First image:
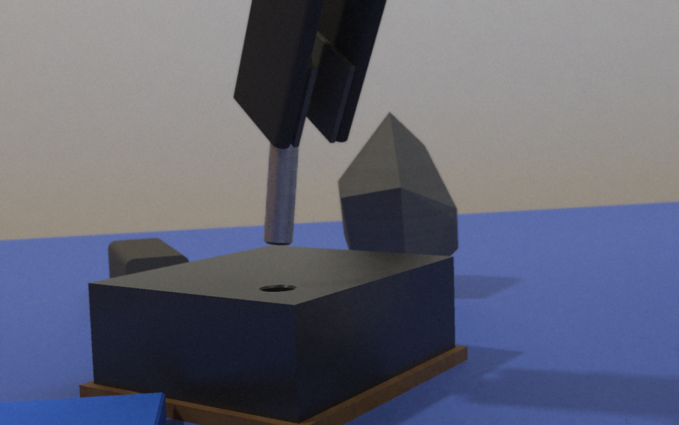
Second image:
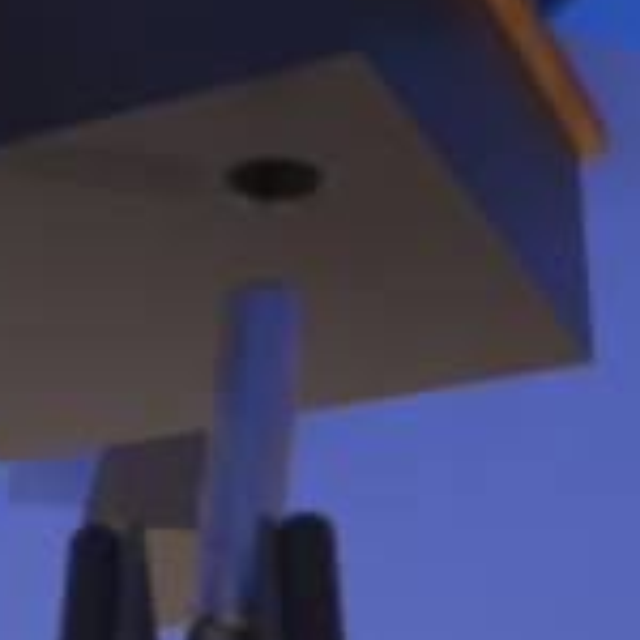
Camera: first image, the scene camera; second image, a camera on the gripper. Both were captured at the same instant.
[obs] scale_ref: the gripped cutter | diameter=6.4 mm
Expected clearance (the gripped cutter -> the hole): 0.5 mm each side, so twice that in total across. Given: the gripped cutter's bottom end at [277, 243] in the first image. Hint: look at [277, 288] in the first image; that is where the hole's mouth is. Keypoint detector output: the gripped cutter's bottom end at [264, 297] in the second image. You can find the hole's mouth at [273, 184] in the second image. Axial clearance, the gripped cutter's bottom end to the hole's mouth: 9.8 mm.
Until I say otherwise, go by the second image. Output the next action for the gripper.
Swing the gripped cutter's back end 5° to the right and 3° further from the camera, pivoting on its leading end. Shift the gripped cutter 0.7 mm to the right and 0.5 mm nearer to the camera. Then guide it straight in.
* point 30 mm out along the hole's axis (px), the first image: [272, 152]
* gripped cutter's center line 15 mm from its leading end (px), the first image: [282, 175]
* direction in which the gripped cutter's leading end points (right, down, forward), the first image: [-0.07, 0.99, 0.10]
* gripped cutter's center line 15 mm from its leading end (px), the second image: [246, 473]
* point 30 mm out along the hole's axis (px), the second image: [272, 541]
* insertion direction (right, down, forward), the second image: [0.01, -0.93, 0.36]
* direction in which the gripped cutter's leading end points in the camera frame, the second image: [0.10, -0.91, 0.41]
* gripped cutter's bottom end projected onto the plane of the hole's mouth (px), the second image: [264, 187]
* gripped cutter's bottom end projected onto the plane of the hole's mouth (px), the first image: [279, 287]
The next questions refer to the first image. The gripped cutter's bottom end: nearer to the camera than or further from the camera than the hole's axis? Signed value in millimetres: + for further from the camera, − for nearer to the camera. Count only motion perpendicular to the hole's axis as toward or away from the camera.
+0.8
